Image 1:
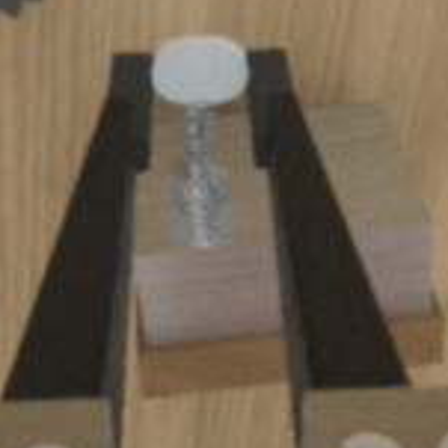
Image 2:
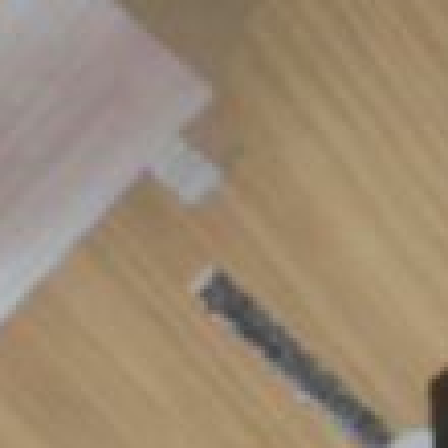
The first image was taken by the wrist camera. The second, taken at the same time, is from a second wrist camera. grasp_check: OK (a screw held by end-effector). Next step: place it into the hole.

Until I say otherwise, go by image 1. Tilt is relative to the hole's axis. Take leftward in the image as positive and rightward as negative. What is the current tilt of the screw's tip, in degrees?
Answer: 4°
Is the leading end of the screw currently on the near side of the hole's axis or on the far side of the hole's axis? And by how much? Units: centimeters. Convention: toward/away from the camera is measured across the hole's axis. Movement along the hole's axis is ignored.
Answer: 2.5 cm to the near side
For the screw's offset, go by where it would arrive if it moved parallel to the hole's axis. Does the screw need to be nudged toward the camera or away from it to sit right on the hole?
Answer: Away from it
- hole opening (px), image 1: (196, 164)
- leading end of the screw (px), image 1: (203, 237)
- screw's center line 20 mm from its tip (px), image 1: (201, 149)
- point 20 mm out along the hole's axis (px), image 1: (187, 84)
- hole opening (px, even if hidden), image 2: (215, 177)
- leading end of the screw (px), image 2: (200, 276)
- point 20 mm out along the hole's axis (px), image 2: (328, 273)
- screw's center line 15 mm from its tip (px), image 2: (291, 362)
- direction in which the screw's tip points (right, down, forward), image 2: [-0.66, -0.67, -0.35]
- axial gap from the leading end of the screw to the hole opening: 0.3 cm
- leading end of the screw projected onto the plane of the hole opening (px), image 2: (182, 262)
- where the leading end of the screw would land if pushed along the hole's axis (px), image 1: (204, 248)
